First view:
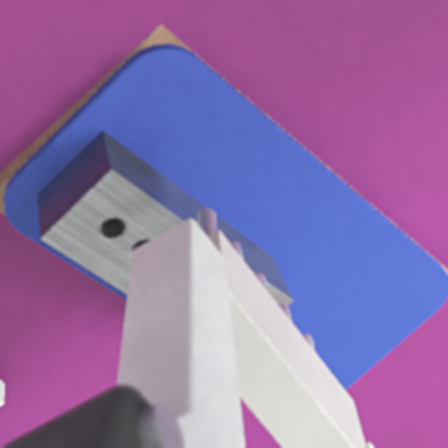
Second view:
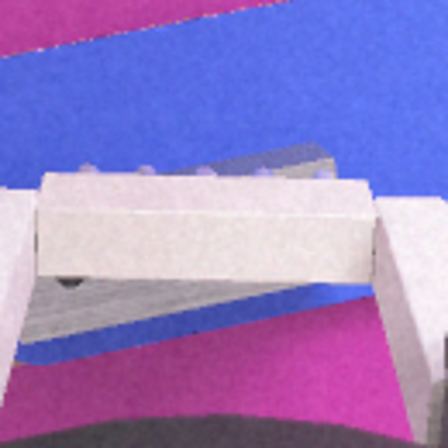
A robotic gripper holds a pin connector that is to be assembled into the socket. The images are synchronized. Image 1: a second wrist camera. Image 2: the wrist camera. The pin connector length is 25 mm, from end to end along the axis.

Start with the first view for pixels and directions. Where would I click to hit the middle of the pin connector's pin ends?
x=256, y=280
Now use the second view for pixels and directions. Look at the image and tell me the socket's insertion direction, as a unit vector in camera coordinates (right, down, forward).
[-0.09, -0.25, 0.96]
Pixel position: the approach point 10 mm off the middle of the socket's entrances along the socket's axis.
x=187, y=269
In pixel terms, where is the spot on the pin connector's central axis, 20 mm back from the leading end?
x=205, y=231
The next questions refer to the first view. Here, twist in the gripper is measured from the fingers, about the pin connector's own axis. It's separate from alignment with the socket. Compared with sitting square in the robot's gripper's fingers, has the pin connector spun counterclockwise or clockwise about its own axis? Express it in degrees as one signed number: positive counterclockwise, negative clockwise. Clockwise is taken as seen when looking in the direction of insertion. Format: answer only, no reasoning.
0
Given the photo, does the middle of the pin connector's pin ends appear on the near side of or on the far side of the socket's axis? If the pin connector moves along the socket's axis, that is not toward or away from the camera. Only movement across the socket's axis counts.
near side
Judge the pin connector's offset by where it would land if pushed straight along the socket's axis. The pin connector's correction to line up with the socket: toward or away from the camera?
Away
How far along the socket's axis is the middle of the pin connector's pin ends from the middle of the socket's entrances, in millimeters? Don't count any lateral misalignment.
11.3 mm
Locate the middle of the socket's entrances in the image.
x=174, y=271
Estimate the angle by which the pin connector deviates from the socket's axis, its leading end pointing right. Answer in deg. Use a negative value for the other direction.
10
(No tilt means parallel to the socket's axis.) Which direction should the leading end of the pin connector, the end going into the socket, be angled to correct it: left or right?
left
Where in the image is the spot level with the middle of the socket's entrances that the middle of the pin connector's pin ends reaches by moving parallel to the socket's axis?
x=238, y=238
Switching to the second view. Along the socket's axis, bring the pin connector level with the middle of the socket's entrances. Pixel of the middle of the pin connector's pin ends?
x=192, y=161
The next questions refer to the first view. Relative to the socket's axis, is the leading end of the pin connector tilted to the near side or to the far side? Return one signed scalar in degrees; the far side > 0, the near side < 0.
6
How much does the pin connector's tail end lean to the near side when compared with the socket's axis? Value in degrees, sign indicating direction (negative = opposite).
6
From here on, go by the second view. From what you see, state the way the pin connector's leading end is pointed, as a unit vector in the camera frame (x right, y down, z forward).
[0.05, -0.38, 0.92]
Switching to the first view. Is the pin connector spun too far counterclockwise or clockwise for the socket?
Clockwise
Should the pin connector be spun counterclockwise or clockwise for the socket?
Counterclockwise
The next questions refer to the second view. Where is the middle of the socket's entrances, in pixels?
x=177, y=251
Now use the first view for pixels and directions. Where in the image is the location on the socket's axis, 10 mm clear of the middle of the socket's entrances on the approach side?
x=186, y=311
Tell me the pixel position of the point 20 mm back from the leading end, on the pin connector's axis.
x=271, y=369
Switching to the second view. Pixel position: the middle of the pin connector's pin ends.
x=204, y=177
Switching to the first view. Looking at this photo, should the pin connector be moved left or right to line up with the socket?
It should be moved left.
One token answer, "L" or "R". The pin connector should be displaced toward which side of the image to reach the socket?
L
